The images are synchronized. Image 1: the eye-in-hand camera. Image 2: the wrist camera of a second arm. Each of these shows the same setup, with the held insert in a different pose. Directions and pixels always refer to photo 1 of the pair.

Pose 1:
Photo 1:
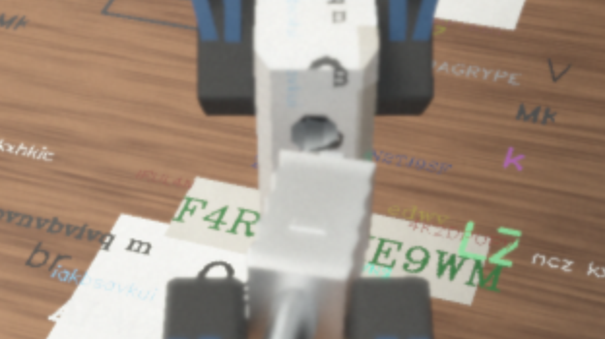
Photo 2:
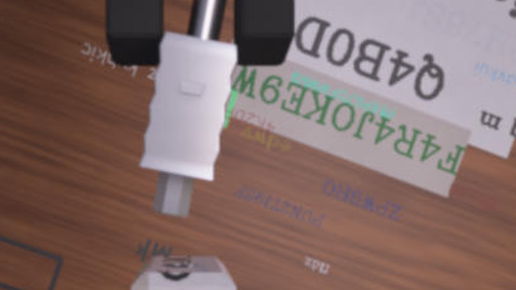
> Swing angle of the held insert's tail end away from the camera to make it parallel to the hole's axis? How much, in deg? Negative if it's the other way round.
1
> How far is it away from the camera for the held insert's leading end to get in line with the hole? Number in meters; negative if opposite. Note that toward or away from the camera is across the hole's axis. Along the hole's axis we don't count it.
0.0008
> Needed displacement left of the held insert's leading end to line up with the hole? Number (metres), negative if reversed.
0.0023
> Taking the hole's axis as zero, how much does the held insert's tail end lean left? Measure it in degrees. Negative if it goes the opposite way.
11
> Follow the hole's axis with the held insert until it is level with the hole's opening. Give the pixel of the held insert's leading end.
(332, 128)
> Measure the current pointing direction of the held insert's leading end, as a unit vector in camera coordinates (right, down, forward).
[0.19, -0.68, 0.71]
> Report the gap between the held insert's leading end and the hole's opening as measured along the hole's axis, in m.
0.0083 m

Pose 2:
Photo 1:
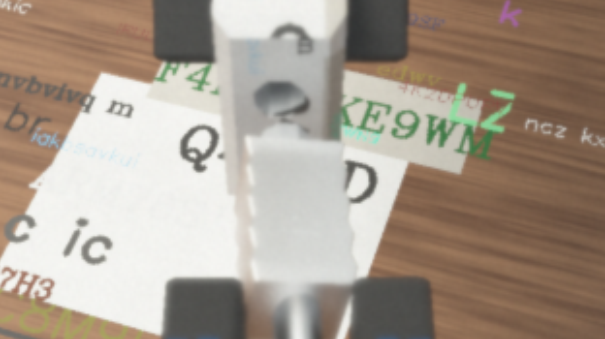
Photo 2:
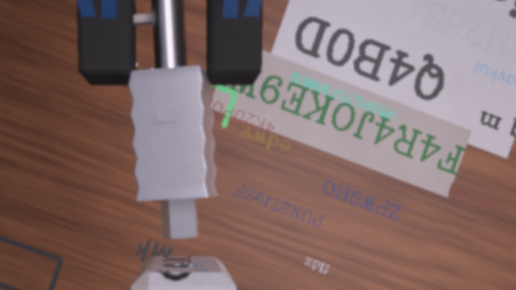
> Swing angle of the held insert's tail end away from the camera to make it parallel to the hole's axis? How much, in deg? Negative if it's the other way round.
0
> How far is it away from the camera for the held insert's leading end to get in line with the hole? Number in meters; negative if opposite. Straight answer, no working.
-0.0021
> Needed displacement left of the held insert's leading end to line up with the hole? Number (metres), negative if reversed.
0.0007
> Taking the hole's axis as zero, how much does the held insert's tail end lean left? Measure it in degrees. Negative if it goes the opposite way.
-3
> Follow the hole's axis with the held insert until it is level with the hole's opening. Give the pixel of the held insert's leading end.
(284, 111)
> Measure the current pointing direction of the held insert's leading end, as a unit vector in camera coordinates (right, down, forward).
[-0.06, -0.82, 0.58]
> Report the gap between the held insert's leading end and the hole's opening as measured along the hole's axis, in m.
0.0044 m

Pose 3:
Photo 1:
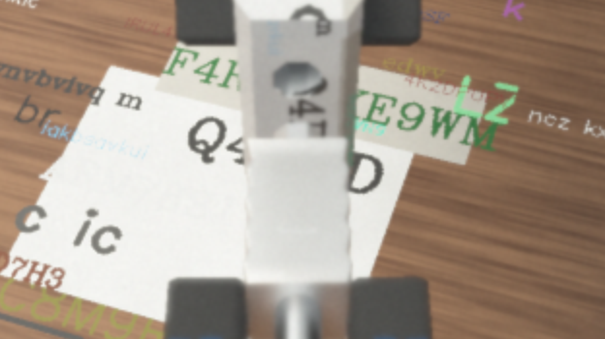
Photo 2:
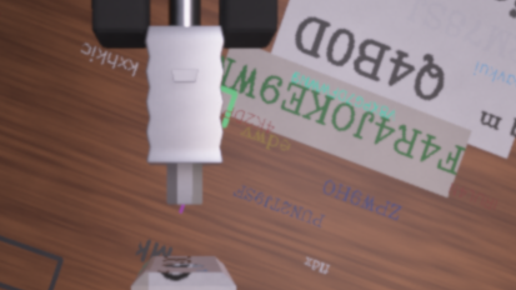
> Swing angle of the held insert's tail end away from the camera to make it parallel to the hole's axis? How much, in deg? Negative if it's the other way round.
0
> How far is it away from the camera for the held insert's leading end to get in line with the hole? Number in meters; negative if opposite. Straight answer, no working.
0.0000
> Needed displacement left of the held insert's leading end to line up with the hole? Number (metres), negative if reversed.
0.0000
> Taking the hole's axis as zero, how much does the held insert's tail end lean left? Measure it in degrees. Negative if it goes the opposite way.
0
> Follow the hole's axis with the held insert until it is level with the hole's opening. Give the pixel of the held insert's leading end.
(297, 79)
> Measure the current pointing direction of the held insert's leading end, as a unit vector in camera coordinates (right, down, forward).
[0.00, -0.82, 0.58]
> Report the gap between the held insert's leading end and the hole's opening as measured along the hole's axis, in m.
0.0098 m

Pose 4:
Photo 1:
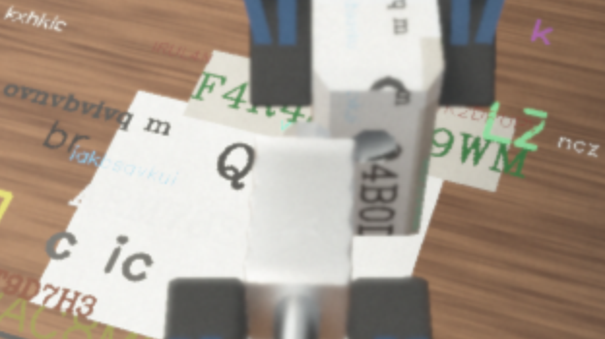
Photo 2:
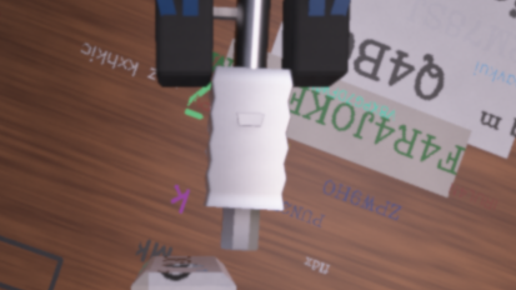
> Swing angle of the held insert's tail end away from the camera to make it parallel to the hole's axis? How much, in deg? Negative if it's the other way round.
-1
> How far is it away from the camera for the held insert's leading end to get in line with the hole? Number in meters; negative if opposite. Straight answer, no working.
0.0058
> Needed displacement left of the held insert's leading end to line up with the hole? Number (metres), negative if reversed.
-0.0080
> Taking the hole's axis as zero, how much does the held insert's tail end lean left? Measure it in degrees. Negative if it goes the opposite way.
3
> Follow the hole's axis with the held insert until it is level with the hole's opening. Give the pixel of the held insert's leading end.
(306, 117)
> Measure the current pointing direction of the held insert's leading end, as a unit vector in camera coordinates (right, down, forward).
[0.05, -0.82, 0.56]
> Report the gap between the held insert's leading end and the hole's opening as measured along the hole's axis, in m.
0.0031 m

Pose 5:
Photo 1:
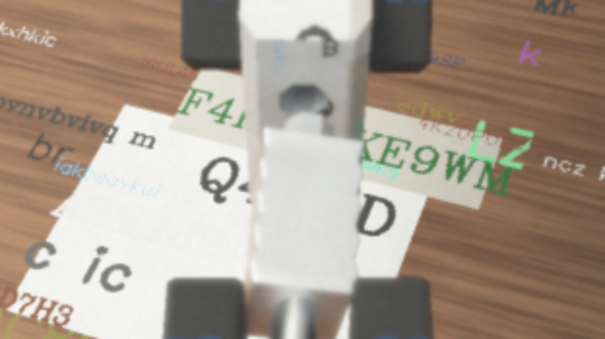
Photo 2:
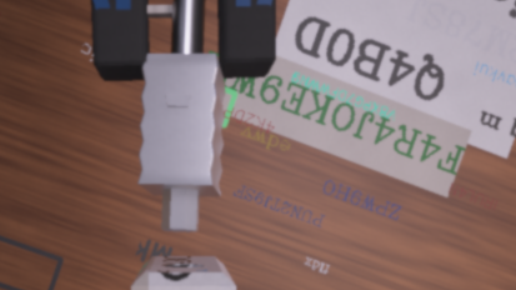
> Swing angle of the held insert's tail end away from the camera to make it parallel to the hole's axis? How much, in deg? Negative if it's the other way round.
-7
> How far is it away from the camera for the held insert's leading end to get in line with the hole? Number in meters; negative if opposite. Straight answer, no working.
0.0015
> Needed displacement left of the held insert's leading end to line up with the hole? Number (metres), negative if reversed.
0.0008
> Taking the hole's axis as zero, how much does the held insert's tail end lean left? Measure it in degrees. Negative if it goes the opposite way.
2
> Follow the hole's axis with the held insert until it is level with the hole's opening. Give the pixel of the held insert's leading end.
(309, 94)
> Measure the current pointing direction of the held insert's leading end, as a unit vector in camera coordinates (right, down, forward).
[0.06, -0.86, 0.51]
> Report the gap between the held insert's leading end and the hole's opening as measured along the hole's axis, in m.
0.0057 m
